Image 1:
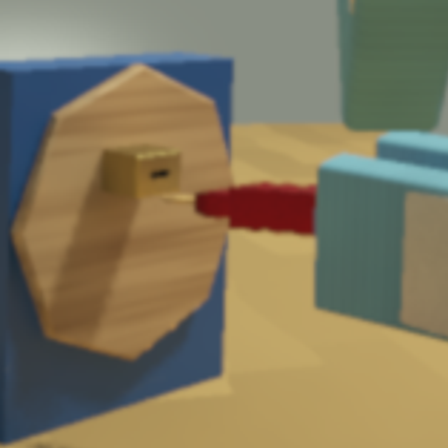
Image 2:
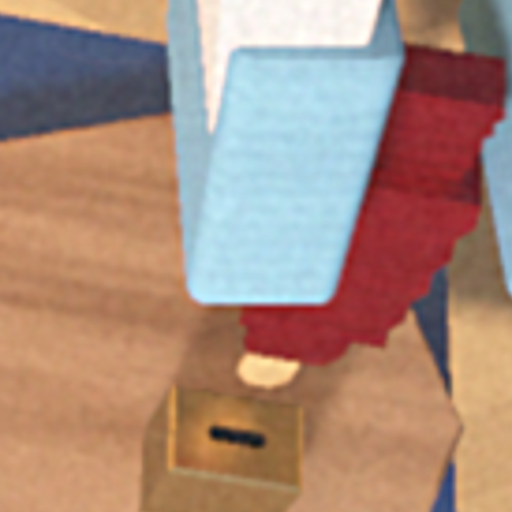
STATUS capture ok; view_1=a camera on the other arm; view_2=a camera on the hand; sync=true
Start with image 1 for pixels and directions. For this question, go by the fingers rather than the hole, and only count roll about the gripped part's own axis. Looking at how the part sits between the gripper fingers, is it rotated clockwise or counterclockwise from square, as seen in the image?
Clockwise
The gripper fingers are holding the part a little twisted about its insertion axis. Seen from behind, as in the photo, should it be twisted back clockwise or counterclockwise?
Counterclockwise
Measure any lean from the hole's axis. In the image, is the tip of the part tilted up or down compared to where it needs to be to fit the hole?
down
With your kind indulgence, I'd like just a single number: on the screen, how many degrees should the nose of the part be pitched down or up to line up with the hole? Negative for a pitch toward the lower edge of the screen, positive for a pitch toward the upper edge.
+6°
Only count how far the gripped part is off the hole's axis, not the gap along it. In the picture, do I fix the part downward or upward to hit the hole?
Fix it upward in the picture.
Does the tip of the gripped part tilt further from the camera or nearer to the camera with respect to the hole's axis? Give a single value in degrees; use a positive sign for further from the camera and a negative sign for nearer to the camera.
-3
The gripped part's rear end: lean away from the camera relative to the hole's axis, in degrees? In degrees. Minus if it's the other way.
3
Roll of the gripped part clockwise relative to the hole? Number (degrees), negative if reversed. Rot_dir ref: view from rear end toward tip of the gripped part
2
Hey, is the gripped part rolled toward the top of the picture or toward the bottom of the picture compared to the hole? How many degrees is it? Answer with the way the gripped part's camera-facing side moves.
2° up
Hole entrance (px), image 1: (160, 174)
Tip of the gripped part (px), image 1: (166, 198)
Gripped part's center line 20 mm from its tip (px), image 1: (243, 204)
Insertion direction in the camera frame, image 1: [-0.74, -0.06, 0.67]
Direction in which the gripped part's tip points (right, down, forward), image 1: [-0.79, 0.02, 0.61]
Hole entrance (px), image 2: (237, 436)
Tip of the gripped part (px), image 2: (258, 381)
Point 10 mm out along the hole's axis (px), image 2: (269, 391)
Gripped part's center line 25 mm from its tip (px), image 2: (327, 272)
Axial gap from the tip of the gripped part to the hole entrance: 3 mm
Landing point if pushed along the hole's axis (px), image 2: (248, 395)
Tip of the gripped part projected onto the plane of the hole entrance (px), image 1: (155, 196)
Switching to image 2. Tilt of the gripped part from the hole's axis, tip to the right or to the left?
Right
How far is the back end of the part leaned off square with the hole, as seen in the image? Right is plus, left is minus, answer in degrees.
-5°
